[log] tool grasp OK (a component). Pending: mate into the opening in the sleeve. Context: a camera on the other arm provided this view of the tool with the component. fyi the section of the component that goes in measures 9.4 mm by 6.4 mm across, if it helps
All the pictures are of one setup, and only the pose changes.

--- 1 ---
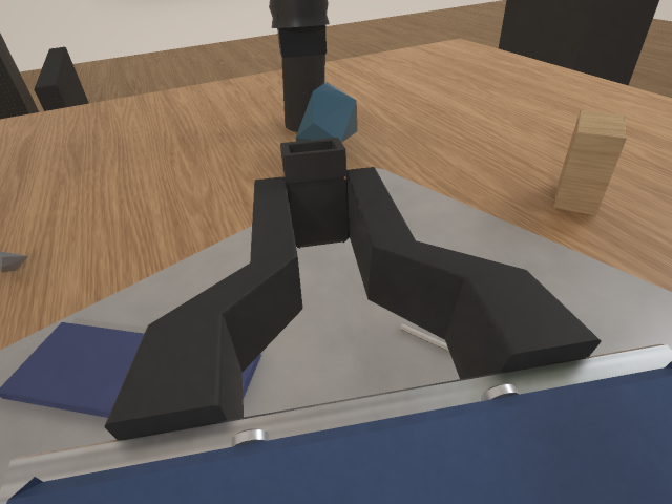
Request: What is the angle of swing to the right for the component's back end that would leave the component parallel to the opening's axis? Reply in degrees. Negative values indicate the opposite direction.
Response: 0
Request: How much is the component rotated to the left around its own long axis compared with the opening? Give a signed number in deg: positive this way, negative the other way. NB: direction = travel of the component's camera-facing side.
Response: 0
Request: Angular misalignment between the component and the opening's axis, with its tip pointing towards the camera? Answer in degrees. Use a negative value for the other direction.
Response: 0

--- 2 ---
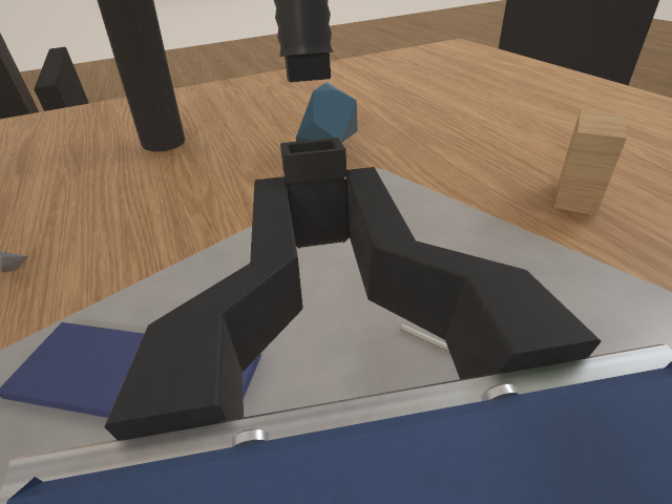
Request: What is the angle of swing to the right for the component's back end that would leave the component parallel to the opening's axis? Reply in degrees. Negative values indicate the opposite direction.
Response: 1
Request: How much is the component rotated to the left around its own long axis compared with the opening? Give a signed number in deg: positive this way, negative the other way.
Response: -1
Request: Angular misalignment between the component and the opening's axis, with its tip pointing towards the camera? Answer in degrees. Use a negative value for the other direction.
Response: 5

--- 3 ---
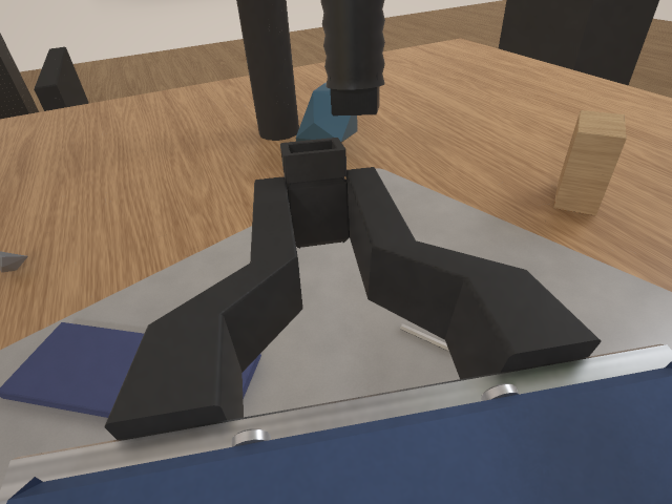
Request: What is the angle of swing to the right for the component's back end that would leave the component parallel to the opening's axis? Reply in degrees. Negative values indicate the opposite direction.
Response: 0
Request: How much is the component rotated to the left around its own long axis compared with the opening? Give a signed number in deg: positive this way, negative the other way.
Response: 19
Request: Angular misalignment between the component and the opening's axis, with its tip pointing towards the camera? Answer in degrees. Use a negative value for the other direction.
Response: 0

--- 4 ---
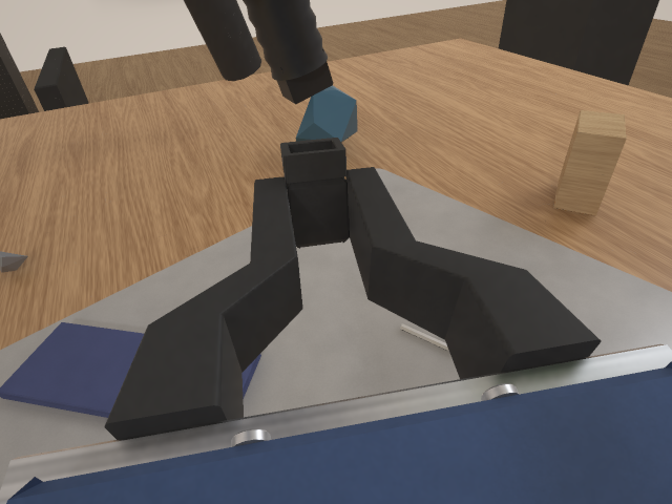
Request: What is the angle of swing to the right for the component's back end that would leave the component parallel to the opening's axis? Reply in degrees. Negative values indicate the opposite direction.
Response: 14
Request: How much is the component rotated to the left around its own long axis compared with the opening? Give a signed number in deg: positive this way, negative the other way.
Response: -17
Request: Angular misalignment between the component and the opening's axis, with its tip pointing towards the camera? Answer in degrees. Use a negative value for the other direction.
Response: -13

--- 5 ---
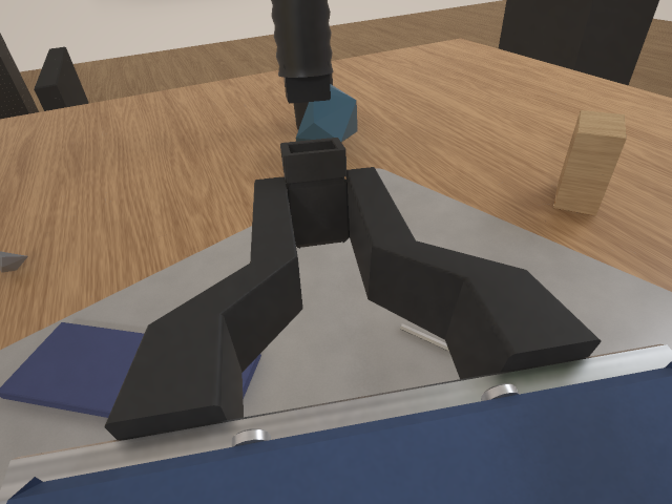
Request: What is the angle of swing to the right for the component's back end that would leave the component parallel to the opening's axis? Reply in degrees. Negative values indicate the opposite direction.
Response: 0
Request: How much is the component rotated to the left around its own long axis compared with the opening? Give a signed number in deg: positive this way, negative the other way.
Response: 0
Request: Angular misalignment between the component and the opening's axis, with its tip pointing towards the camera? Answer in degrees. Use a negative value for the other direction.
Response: 0

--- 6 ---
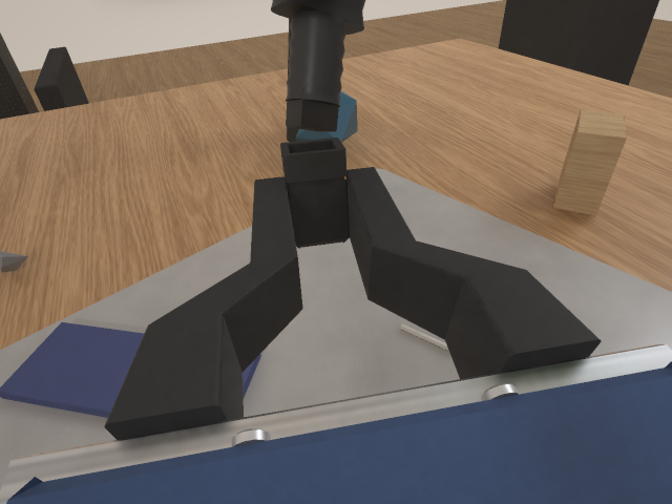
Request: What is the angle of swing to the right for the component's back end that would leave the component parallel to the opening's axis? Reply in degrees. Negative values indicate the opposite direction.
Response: -9
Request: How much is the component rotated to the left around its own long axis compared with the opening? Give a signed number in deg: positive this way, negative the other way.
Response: -27
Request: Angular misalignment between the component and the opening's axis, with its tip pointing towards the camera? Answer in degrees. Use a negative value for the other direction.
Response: 17
